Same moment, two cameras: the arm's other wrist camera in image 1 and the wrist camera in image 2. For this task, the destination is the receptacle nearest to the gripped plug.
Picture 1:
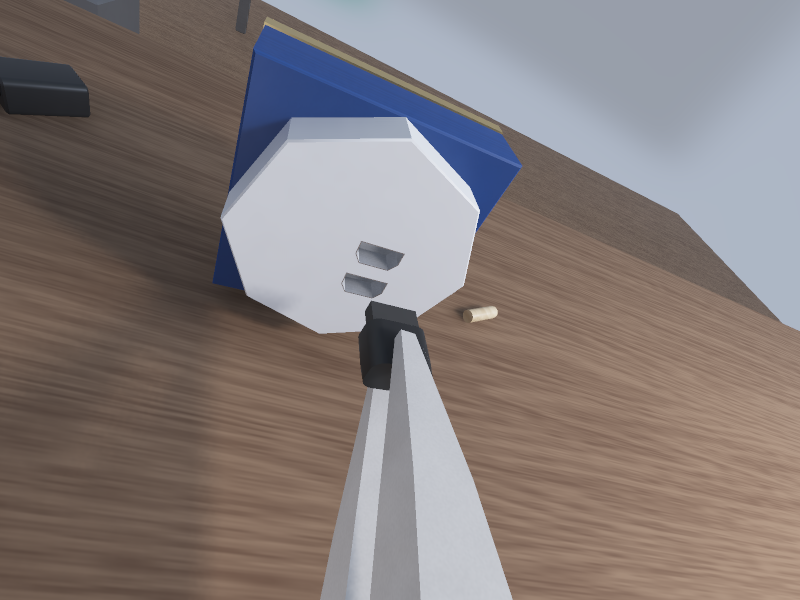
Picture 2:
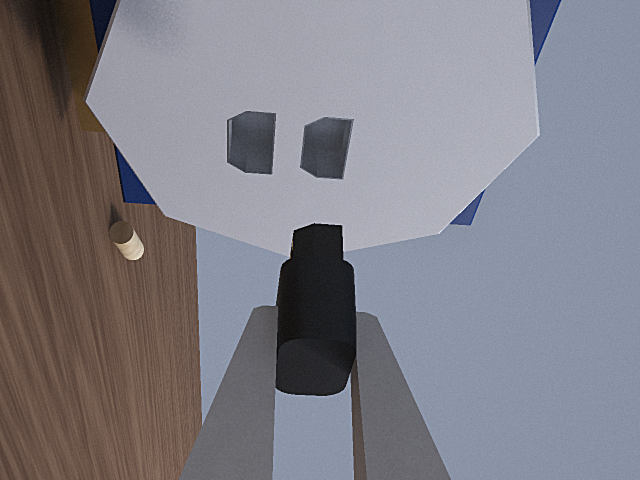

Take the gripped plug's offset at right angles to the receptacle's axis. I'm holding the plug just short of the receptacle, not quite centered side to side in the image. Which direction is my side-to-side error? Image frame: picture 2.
Leftward.
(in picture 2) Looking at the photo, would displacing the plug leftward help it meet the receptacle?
No
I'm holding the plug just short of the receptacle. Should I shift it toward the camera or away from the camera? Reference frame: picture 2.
I should shift it toward the camera.
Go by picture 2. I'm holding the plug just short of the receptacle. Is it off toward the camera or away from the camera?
It's off away from the camera.
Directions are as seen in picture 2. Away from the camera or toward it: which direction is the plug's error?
Away from the camera.
